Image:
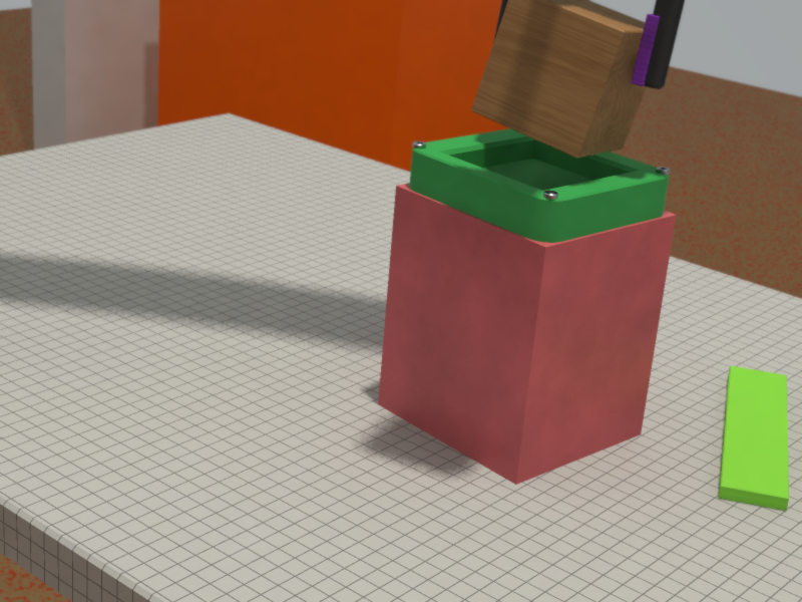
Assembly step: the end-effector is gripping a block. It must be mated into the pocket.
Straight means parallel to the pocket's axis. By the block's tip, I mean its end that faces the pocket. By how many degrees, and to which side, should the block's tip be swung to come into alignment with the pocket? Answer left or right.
12.8 degrees, right

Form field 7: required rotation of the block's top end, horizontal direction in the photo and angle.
Left, 12.8°

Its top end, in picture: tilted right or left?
right

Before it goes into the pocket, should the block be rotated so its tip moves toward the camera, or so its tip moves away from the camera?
It should be rotated so its tip moves away from the camera.

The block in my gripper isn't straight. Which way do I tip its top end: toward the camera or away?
Toward the camera.

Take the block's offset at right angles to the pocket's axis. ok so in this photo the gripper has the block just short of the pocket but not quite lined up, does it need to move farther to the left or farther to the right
farther to the left
